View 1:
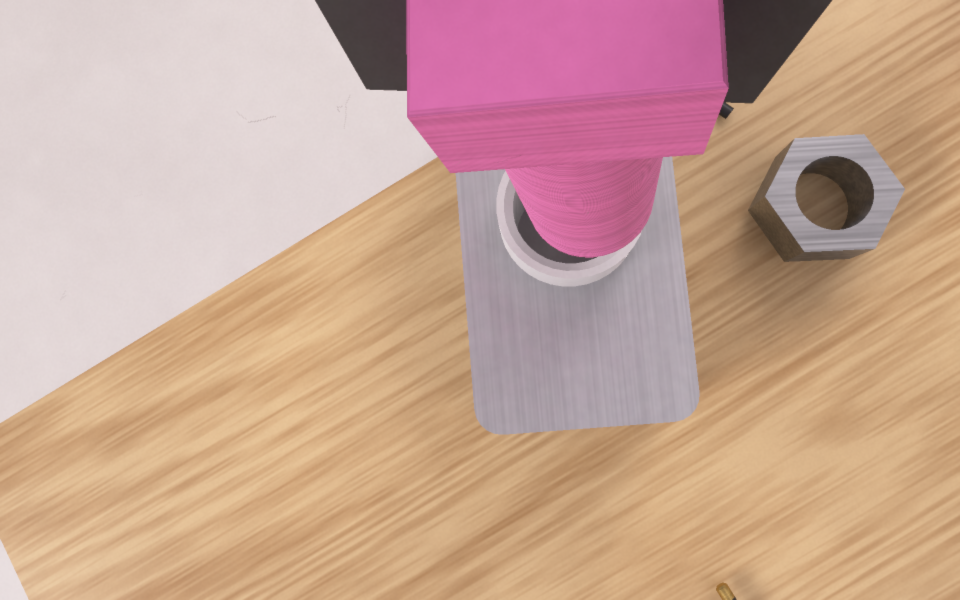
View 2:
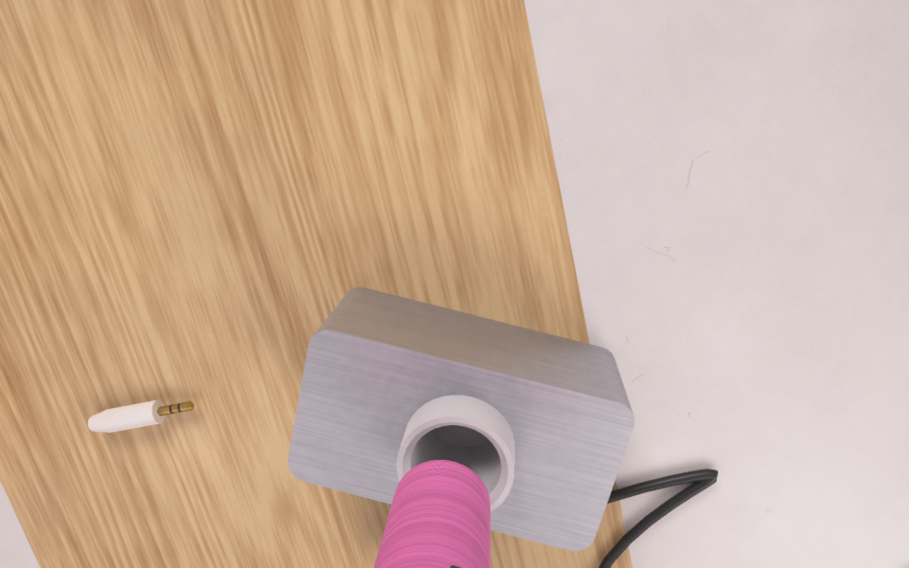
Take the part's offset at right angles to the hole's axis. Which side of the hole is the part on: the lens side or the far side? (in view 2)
the far side
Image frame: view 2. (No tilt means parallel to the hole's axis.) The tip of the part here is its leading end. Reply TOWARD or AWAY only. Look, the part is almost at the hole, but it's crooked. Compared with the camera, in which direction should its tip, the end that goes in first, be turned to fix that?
TOWARD
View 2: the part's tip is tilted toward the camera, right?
no
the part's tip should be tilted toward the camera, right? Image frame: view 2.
yes
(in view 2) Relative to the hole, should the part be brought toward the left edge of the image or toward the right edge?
It should be brought toward the right edge.
